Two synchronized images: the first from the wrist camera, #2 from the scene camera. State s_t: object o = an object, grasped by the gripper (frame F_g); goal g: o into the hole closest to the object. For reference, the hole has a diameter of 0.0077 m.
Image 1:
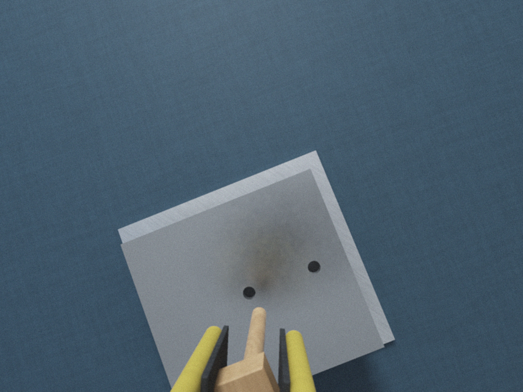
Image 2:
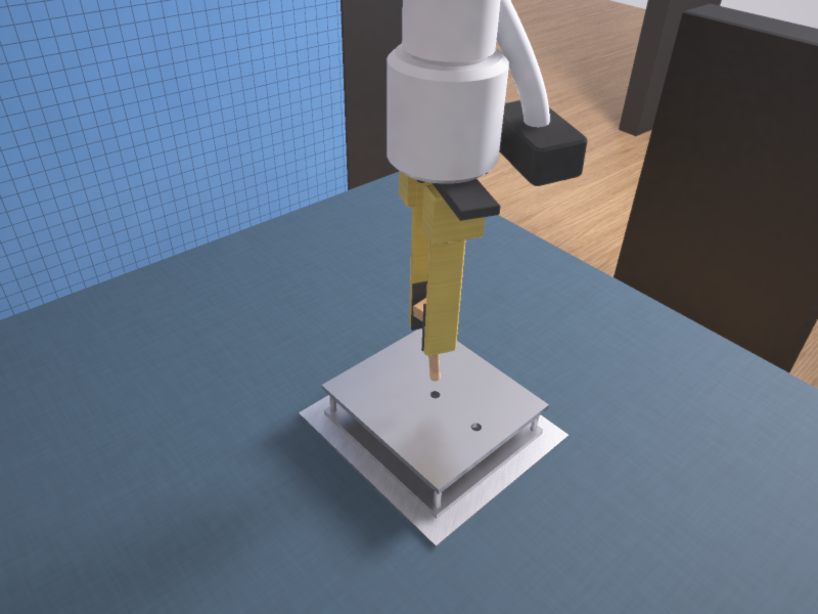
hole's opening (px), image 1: [249, 293]
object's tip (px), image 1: [259, 314]
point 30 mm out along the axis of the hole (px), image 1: [244, 307]
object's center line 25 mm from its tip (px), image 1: [256, 337]
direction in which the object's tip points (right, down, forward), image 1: [0.04, -0.01, 1.00]
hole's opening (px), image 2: [435, 394]
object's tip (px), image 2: [434, 377]
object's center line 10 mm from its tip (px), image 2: [434, 367]
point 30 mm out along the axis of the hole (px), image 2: [437, 365]
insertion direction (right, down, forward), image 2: [-0.02, 0.79, 0.62]
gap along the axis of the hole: 26 mm
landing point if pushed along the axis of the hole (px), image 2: [433, 402]
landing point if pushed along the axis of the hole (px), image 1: [261, 300]
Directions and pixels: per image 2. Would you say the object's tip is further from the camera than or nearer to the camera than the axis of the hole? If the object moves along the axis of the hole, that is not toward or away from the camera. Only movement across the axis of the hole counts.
nearer
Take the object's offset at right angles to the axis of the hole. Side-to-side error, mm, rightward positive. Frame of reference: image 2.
-1 mm
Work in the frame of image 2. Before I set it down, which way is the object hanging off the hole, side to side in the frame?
Left
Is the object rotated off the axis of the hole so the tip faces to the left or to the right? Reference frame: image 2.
right
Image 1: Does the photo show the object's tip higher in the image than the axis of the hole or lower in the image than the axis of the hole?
lower
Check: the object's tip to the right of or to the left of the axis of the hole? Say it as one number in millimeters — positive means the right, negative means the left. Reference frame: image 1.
+7
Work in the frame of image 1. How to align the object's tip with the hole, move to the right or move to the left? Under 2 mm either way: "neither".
left
